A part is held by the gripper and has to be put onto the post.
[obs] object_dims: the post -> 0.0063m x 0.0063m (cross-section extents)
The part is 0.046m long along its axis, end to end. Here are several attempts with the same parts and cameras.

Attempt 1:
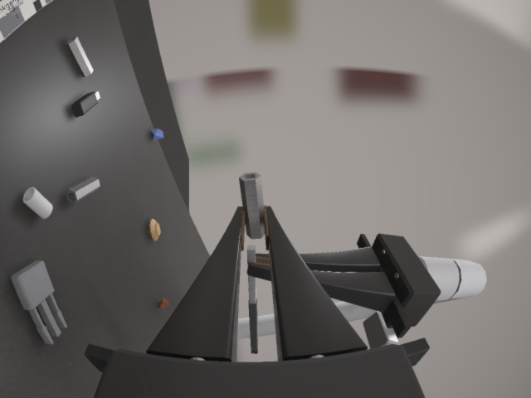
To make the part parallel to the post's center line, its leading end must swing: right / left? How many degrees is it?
Left, 4.8 deg
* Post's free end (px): (251,247)

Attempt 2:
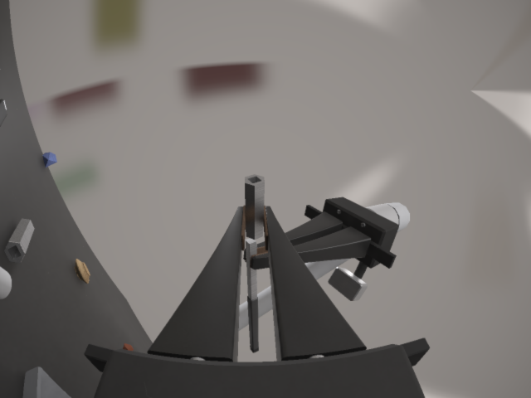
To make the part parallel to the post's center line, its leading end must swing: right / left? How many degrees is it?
Right, 0.7 deg
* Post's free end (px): (250,240)

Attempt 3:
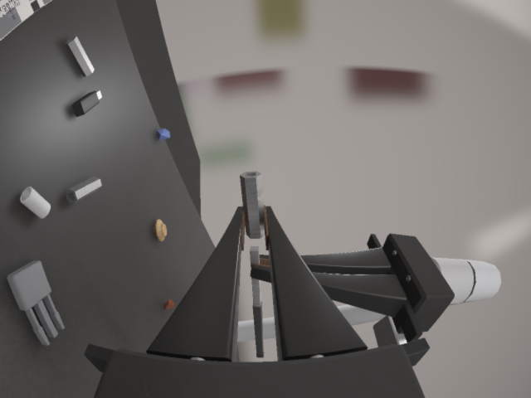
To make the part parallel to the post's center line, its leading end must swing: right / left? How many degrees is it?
Left, 2.2 deg
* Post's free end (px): (254,248)

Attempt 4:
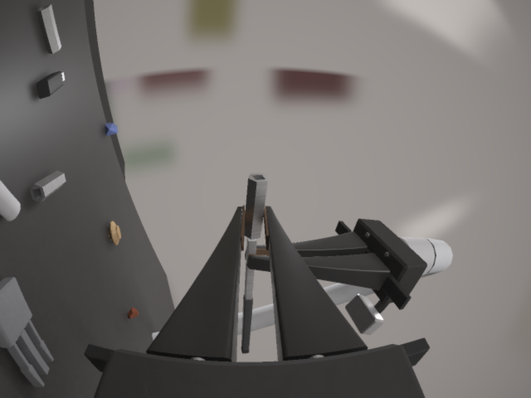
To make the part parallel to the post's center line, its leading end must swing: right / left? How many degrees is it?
Right, 1.9 deg
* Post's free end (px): (251,238)
